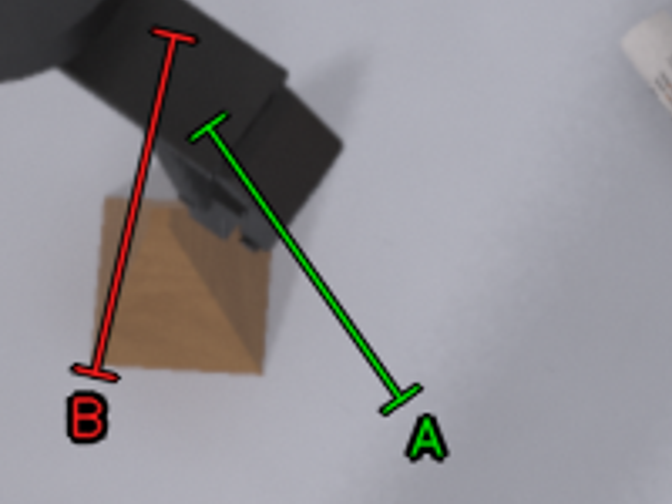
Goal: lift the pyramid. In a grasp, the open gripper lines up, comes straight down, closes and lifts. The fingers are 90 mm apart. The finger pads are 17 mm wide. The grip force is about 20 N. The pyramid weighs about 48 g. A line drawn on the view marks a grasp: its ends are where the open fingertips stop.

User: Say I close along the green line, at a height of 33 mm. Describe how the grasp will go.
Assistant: A finger catches its edge, and pushes it aside.
